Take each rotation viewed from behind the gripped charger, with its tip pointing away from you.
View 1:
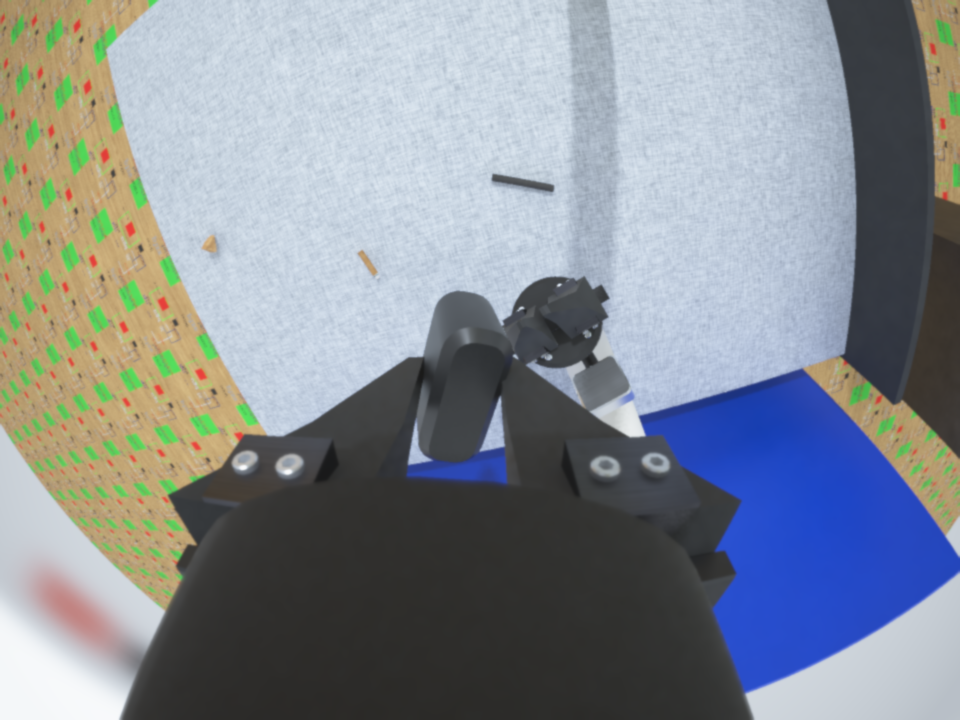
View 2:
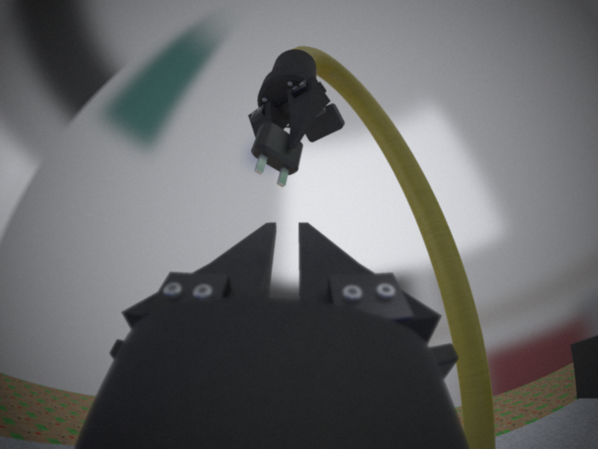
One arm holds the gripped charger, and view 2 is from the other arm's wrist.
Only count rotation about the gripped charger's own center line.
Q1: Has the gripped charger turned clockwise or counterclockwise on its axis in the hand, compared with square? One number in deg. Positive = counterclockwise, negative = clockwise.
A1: -15.8
